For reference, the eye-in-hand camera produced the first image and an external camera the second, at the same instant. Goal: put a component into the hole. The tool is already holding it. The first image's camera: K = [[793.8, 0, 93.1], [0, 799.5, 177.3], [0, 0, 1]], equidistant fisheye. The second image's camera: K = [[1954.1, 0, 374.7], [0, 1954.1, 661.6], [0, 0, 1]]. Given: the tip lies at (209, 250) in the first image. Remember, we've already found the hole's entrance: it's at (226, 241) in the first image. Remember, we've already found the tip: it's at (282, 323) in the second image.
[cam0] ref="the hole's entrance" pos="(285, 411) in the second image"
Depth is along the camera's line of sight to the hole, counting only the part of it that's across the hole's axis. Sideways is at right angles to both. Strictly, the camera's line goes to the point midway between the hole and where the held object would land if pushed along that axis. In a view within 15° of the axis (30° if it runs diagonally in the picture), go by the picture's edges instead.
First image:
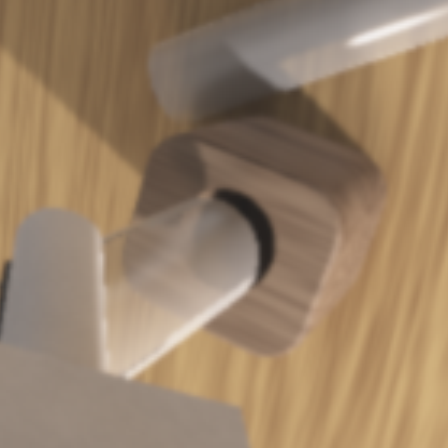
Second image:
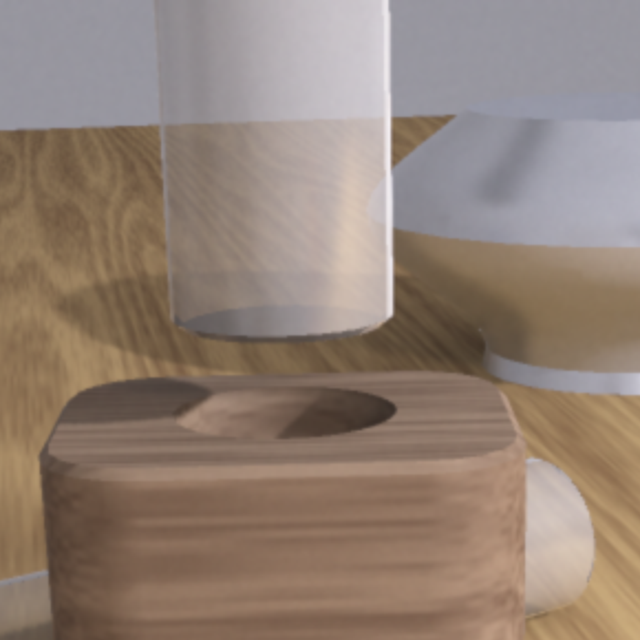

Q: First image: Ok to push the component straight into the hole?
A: Yes. It's lined up and straight, so guide it straight in.
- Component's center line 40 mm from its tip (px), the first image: (118, 302)
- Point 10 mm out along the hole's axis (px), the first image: (208, 251)
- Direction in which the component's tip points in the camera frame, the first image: [0.53, -0.15, 0.83]
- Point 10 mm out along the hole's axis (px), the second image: (281, 321)
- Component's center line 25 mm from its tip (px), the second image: (274, 84)
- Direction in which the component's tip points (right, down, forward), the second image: [0.02, 0.94, 0.35]
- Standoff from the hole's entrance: 9.8 mm
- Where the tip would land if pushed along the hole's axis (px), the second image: (285, 411)
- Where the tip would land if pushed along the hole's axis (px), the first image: (226, 241)
